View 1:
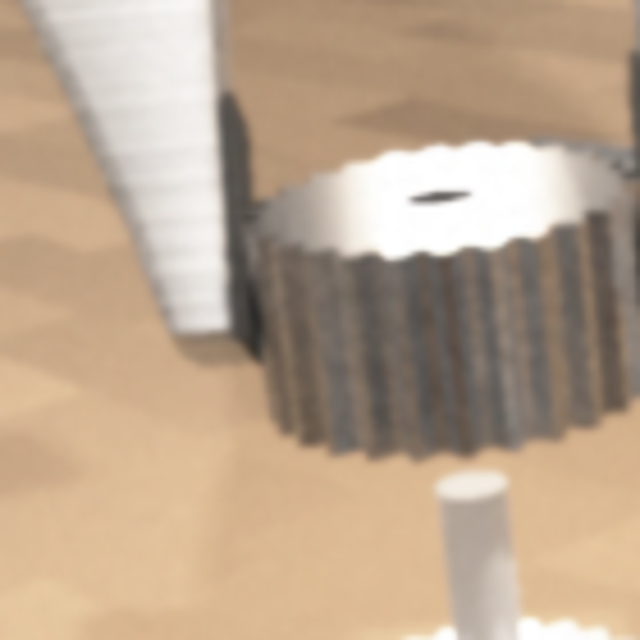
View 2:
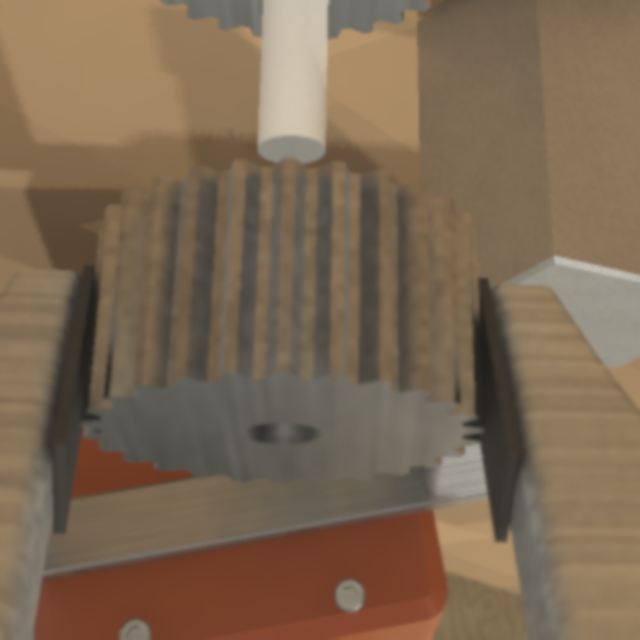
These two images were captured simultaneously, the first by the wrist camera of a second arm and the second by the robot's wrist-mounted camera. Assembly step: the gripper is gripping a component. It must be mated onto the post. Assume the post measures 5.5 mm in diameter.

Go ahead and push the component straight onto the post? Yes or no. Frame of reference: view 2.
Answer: Yes. It's lined up and straight, so slide it straight on.
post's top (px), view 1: (471, 484)
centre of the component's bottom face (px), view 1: (461, 393)
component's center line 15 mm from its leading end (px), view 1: (439, 198)
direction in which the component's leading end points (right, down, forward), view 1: [0.11, 0.91, 0.41]
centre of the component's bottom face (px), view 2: (288, 237)
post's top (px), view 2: (291, 150)
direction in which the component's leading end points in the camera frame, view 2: [0.00, -0.84, 0.54]
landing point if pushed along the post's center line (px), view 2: (291, 150)
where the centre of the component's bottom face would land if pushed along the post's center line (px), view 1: (471, 485)
